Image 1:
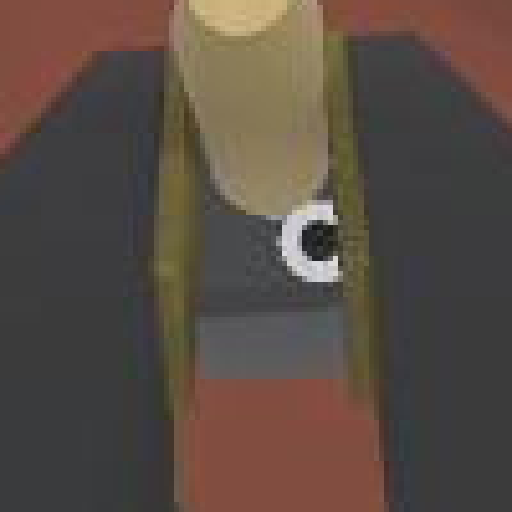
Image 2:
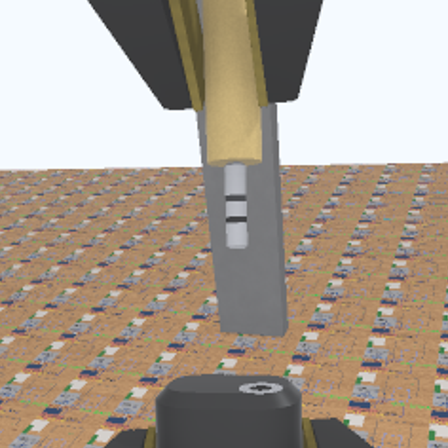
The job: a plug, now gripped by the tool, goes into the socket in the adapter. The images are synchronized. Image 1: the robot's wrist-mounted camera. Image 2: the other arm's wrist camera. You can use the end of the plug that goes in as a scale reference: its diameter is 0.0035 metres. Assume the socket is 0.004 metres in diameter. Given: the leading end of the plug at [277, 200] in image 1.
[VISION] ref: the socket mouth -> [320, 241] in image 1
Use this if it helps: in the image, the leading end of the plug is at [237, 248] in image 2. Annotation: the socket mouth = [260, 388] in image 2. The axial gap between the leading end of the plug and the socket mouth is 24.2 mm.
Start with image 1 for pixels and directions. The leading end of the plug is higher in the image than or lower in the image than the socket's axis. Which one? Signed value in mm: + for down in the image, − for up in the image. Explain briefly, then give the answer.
Leading end at [277, 200], socket at [320, 241]
Gap along the axis ≈ 24.2 mm
Pushed straight in, it lands at [285, 253]
Its miss has a component of 11.9 px down in the image
Scale that way ≈ 10.63 px/mm
Offset = 11.9 / 10.63 = 1.1 mm
=> 1.1

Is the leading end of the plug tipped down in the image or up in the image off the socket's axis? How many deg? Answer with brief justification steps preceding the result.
Leading end at [277, 200]
30 mm back along its center line: [258, 93]
If it were straight, that would be at [263, 107]
The difference has a component of 13.2 px up in the image
At about 14.64 px/mm, that's 13.2 / 14.64 = 0.9 mm
Its tail end leans asin(0.9 / 30) = 2° that way, so its leading end points down in the image
=> down, 2 deg
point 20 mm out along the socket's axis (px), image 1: [318, 197]
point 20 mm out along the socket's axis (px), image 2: [258, 273]
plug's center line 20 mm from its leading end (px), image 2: [233, 125]
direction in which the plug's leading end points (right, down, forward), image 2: [0.03, 0.99, 0.13]
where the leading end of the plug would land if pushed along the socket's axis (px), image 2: [240, 389]
